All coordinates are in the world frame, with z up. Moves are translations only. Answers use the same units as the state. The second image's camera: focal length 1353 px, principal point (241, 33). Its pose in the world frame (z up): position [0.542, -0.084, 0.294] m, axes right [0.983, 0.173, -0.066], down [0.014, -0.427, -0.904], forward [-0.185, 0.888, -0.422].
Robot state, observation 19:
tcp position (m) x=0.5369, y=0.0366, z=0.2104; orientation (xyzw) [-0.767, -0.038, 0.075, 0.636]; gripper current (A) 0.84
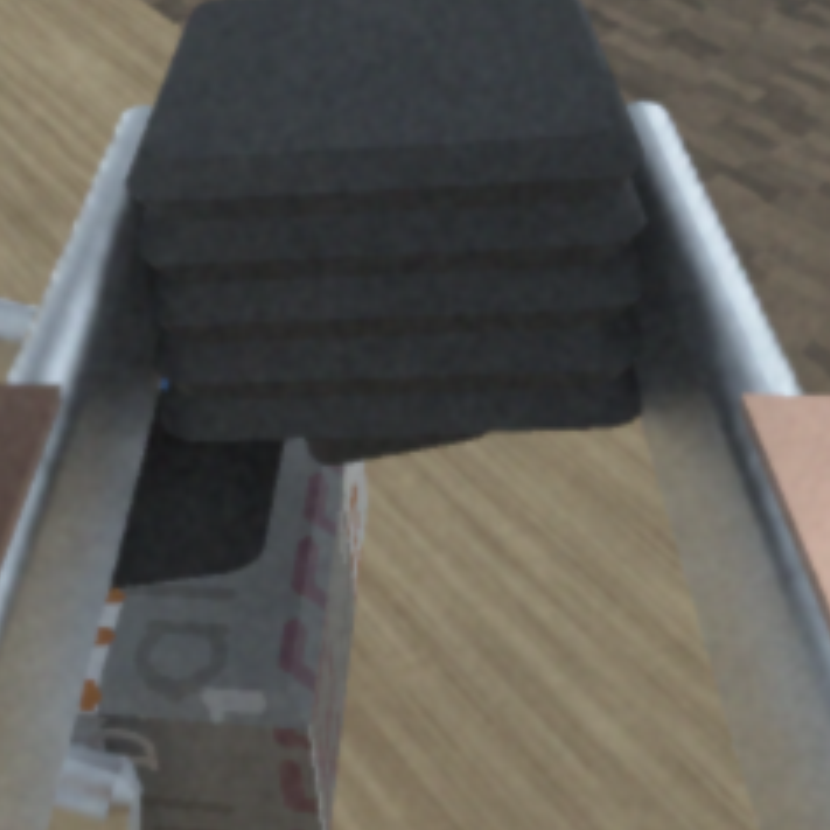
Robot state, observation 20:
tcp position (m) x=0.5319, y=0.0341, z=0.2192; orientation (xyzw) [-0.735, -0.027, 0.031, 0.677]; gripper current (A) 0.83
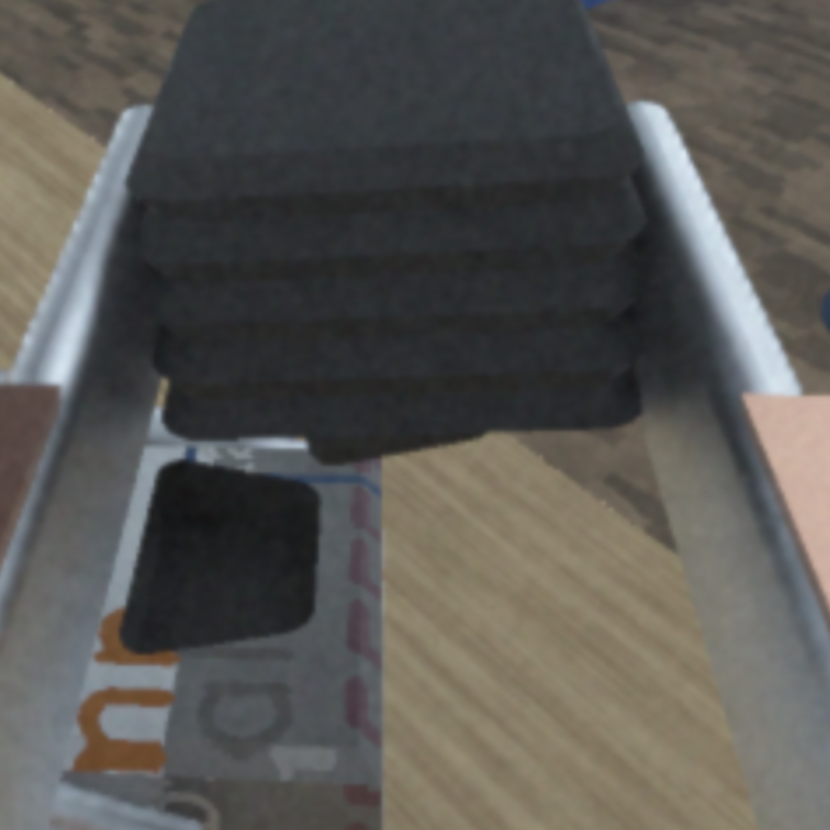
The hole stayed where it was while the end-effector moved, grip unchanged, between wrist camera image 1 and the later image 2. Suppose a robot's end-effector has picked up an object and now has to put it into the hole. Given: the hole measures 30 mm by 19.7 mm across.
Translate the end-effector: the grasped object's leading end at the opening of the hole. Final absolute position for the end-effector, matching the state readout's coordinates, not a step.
x=0.5130, y=0.0300, z=0.1977
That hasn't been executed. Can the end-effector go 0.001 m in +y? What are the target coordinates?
x=0.5319, y=0.0351, z=0.2192
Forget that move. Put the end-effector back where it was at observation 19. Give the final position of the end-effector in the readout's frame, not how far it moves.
x=0.5369, y=0.0366, z=0.2104
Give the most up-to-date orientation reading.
[-0.735, -0.027, 0.031, 0.677]
